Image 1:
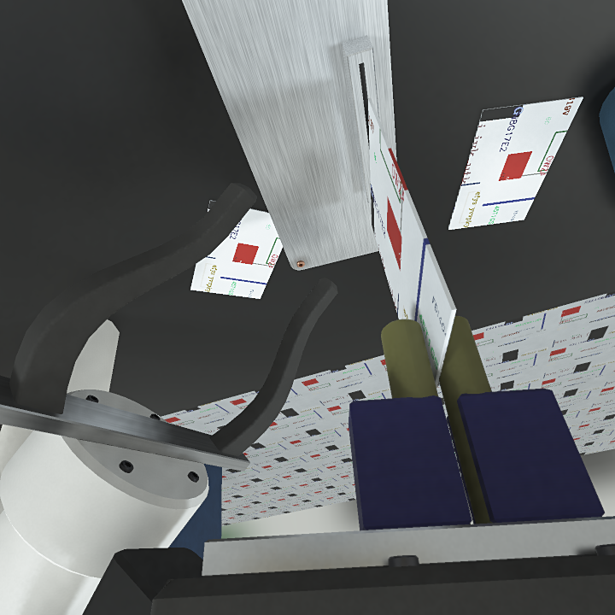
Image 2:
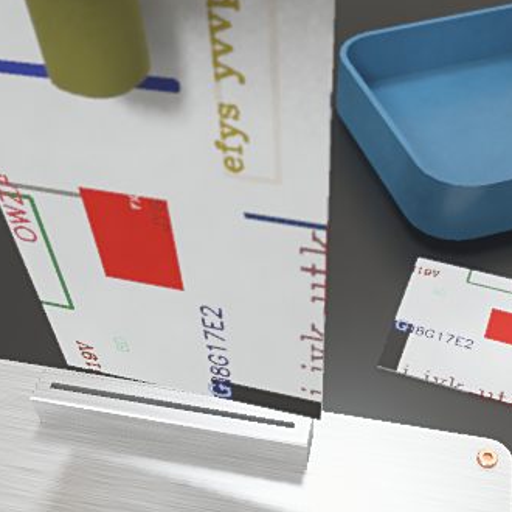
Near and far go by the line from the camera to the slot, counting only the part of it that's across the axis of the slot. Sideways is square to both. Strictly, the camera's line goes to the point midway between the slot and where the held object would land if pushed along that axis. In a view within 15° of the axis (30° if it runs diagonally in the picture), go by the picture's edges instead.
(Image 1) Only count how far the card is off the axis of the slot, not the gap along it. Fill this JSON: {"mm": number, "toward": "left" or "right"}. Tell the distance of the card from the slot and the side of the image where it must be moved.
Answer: {"mm": 3.5, "toward": "right"}
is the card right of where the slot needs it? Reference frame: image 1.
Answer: no
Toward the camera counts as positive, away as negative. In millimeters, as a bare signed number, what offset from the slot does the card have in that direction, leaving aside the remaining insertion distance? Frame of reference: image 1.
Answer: -5.6
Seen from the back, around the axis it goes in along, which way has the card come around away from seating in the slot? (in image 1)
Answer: Clockwise
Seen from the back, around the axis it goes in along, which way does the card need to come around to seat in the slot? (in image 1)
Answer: Counterclockwise
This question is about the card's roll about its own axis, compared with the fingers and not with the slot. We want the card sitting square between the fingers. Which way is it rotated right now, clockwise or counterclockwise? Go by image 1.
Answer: Right now it's rotated counterclockwise, by 5°.
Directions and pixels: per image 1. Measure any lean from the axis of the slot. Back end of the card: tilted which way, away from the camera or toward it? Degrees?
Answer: Toward the camera, 2°
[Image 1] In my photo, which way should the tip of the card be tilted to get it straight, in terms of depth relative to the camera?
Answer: Toward the camera
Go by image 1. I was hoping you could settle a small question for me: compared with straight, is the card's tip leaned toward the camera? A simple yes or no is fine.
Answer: No
